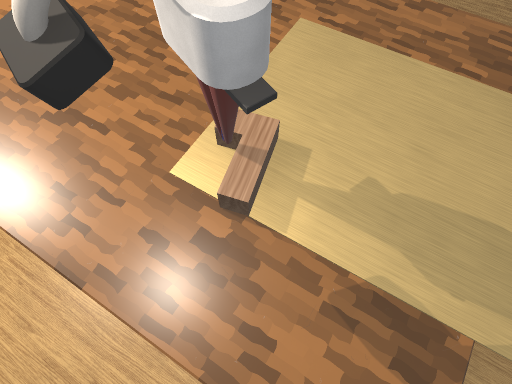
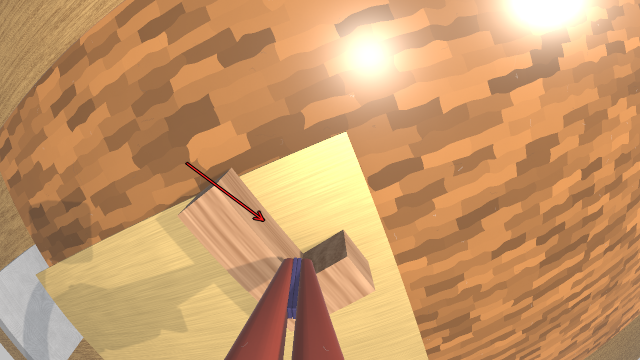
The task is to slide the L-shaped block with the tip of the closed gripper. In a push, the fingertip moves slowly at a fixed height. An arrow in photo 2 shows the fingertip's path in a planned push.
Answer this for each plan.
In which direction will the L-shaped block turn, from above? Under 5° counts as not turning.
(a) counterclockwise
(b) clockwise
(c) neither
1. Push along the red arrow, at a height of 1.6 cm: b
